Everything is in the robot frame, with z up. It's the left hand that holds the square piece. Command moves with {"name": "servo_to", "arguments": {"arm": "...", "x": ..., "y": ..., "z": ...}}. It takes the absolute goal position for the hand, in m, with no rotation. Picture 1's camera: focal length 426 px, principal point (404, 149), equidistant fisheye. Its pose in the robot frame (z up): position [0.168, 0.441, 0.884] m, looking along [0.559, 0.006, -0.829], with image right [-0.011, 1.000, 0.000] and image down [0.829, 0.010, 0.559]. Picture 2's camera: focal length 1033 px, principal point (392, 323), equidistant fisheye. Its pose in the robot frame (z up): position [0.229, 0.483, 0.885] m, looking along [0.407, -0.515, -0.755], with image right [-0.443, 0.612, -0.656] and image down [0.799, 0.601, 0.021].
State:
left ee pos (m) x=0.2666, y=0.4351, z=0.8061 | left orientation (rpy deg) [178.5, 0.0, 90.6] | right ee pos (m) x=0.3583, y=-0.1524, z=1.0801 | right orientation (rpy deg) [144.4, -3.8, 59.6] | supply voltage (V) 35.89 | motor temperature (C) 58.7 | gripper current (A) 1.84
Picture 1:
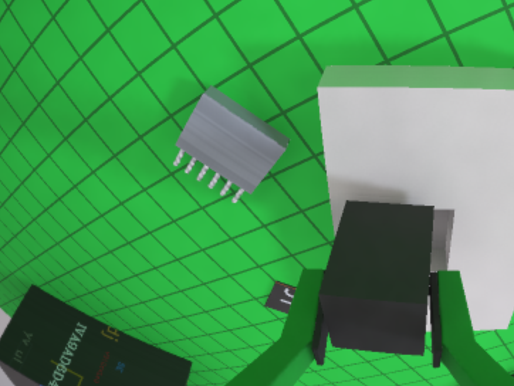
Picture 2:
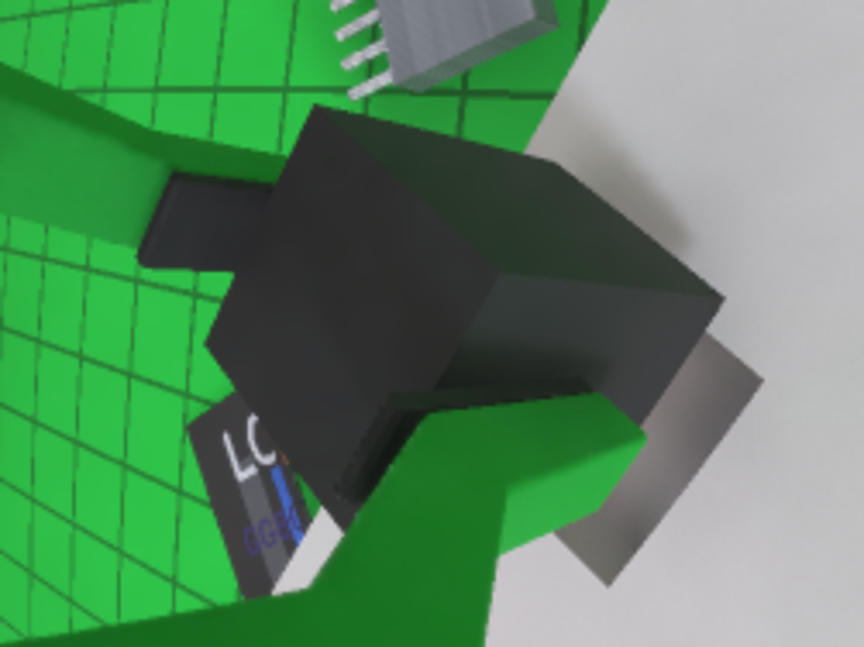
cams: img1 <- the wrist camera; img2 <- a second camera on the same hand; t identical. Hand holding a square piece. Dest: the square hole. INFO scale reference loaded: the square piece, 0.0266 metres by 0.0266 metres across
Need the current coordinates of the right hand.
x=0.3583, y=-0.1524, z=1.0801
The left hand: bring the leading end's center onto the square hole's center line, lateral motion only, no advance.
{"name": "servo_to", "arguments": {"arm": "left", "x": 0.2735, "y": 0.4401, "z": 0.8061}}
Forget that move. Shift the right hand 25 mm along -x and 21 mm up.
{"name": "servo_to", "arguments": {"arm": "right", "x": 0.3333, "y": -0.1524, "z": 1.1011}}
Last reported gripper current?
1.84 A
